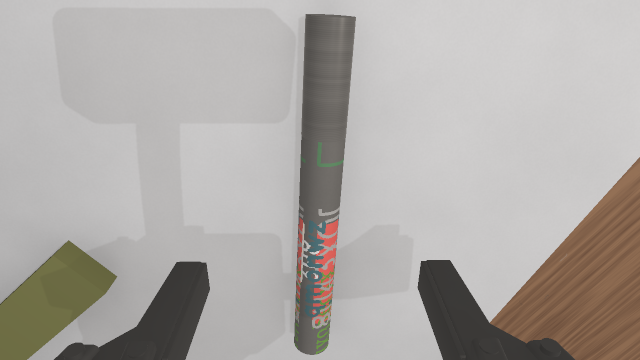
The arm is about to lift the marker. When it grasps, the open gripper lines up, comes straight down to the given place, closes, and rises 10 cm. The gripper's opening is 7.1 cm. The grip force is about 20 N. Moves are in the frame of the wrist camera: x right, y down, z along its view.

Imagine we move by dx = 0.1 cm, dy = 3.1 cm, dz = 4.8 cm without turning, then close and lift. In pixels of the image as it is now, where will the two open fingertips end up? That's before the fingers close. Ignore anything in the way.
[240, 319] and [396, 317]

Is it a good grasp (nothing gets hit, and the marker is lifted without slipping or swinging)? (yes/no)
yes

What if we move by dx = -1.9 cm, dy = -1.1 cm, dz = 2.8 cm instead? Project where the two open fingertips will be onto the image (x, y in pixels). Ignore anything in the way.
[181, 232] and [355, 231]

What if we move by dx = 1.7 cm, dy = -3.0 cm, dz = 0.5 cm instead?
[261, 184] and [463, 184]

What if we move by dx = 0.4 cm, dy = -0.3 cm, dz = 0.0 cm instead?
[220, 267] and [430, 265]

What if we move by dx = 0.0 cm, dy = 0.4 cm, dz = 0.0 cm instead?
[208, 287] and [418, 285]

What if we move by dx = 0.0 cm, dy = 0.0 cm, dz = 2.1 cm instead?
[223, 262] and [405, 261]

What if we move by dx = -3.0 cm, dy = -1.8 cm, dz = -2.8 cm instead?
[67, 232] and [333, 231]

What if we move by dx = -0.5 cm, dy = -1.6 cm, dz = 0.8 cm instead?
[200, 224] and [399, 223]
